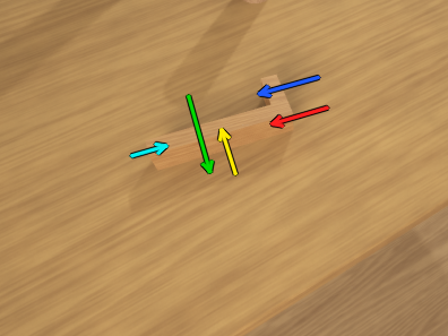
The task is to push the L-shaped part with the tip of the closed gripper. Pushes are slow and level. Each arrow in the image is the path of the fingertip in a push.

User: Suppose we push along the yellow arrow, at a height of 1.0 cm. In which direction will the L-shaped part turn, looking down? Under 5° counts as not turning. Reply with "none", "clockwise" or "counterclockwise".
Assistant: clockwise

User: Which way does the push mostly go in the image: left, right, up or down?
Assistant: up

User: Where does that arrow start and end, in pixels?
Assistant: From [235, 173] to [221, 130]
